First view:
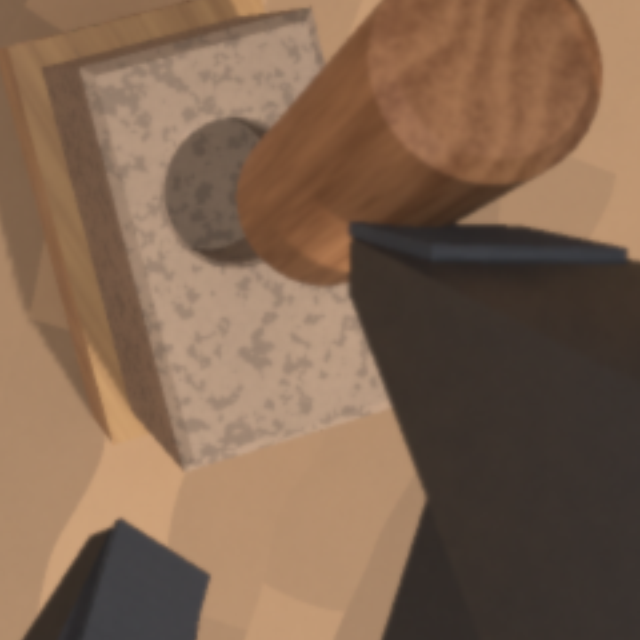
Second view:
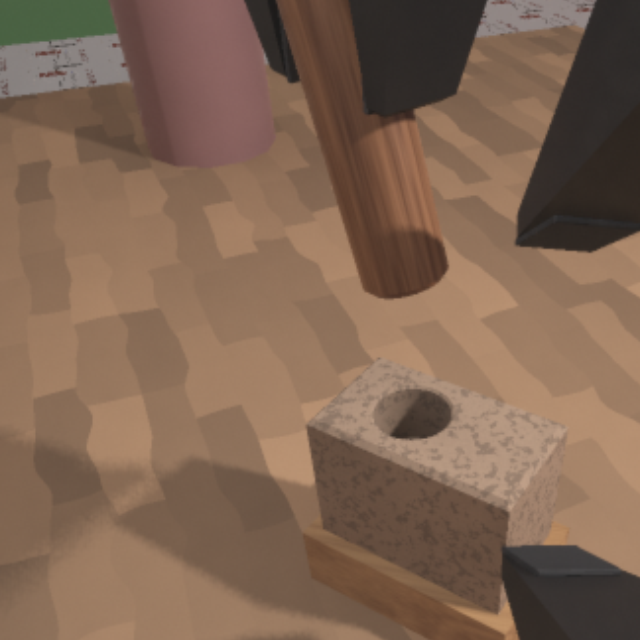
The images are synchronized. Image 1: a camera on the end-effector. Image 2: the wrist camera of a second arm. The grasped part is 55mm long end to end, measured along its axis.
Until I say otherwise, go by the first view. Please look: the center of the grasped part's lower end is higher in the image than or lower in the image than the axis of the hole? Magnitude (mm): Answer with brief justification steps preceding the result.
Tip at (317, 204), hole at (237, 190)
Gap along the axis ≈ 33.2 mm
Pushed straight in, it lands at (240, 182)
Its miss has a component of 7.5 px toward the top of the picture
Scale that way ≈ 8.02 px/mm
Offset = 7.5 / 8.02 = 0.9 mm
Answer: 0.9 mm higher

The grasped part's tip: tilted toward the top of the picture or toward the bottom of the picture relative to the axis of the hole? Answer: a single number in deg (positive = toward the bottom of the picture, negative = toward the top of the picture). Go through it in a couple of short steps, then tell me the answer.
Tip at (317, 204)
50 mm back along its center line: (470, 77)
If it were straight, that would be at (508, 256)
The difference has a component of 177.8 px toward the top of the picture
At about 13.27 px/mm, that's 177.8 / 13.27 = 13.4 mm
Its tail end leans asin(13.4 / 50) = 16° that way, so its tip points toward the bottom of the picture
Answer: +16

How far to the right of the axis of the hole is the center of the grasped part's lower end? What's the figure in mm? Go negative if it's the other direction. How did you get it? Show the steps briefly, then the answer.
Tip at (317, 204), hole at (237, 190)
Gap along the axis ≈ 33.2 mm
Pushed straight in, it lands at (240, 182)
Its miss has a component of 3.6 px right
Scale that way ≈ 7.8 px/mm
Offset = 3.6 / 7.8 = 0.5 mm
Answer: +0.5

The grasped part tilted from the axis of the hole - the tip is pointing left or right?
right
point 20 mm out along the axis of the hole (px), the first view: (279, 203)
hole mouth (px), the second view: (412, 411)
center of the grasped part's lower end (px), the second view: (407, 282)
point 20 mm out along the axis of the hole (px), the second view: (410, 339)
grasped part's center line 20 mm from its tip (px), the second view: (380, 182)
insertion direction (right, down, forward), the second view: [0.00, 0.72, 0.70]
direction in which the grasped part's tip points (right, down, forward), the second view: [0.22, 0.80, 0.56]
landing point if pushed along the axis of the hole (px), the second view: (410, 408)

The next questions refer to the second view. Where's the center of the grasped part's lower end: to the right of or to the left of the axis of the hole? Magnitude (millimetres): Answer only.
0.3 mm left
